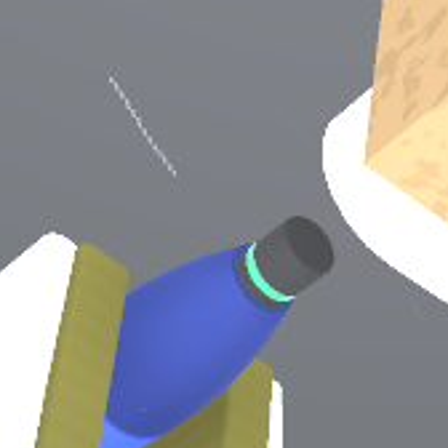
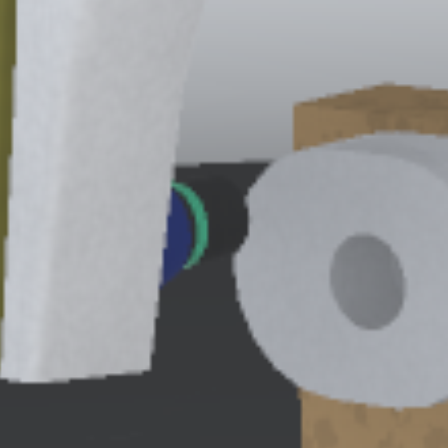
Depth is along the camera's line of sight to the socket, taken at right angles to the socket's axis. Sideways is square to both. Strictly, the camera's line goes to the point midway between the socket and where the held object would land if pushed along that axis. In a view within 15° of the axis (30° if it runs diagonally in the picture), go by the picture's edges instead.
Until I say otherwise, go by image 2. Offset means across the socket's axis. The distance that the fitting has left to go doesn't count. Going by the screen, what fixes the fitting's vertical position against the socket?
Bring it lower
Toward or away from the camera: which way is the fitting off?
Away from the camera
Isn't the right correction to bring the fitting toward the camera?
Yes
